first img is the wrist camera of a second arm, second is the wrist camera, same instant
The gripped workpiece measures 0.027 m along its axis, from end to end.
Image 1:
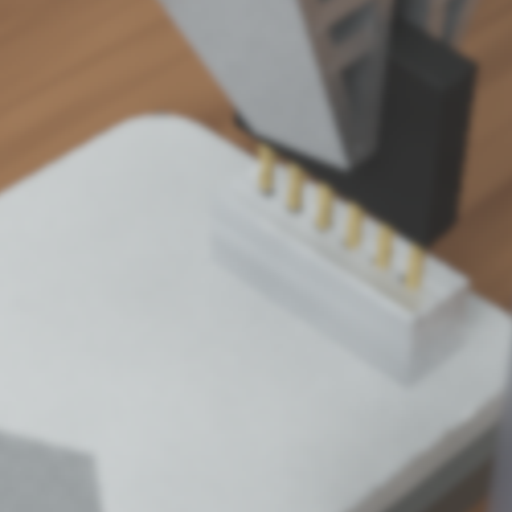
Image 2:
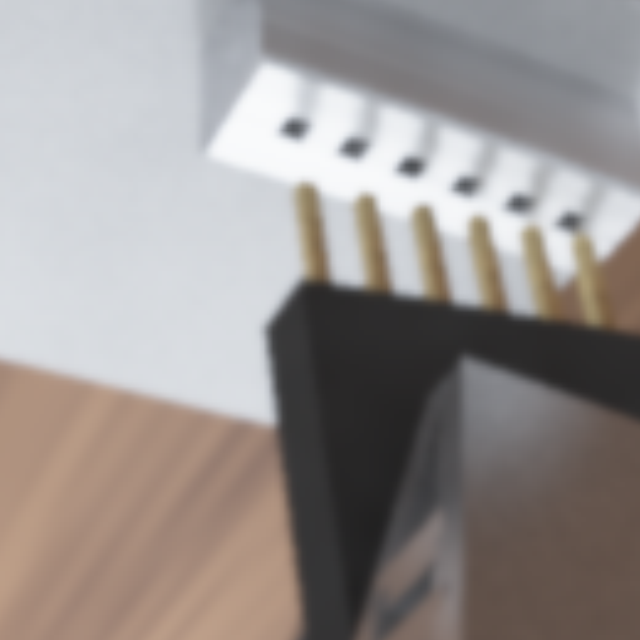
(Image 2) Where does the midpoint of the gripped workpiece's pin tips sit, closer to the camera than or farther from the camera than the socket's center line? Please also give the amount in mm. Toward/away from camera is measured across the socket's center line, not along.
farther, 2 mm
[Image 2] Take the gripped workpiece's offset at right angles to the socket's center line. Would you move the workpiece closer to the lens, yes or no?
Yes
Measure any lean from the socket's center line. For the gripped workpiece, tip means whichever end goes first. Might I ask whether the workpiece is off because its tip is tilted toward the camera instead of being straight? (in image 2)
Yes
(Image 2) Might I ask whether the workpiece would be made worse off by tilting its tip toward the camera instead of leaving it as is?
Yes
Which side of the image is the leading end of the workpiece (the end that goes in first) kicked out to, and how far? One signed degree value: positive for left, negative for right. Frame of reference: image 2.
3°
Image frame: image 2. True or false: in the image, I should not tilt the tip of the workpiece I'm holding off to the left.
True
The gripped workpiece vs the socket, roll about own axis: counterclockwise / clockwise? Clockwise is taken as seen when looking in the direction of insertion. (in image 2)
counterclockwise
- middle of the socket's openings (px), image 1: (336, 232)
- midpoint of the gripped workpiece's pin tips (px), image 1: (338, 234)
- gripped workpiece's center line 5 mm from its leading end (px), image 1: (341, 196)
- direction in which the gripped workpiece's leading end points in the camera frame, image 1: [-0.04, 0.73, 0.68]
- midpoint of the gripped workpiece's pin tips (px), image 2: (449, 213)
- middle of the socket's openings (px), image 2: (438, 178)
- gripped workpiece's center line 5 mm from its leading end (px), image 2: (464, 288)
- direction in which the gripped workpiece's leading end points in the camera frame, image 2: [-0.17, -0.87, 0.46]
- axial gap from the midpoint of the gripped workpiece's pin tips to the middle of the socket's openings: 1 mm
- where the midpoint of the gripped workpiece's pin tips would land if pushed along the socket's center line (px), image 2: (447, 197)
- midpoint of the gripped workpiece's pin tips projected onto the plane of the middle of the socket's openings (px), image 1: (338, 244)
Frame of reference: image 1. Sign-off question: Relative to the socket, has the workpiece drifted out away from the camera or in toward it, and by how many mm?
In toward the camera, 2 mm
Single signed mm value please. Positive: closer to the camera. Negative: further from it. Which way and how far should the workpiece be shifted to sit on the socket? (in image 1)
-2
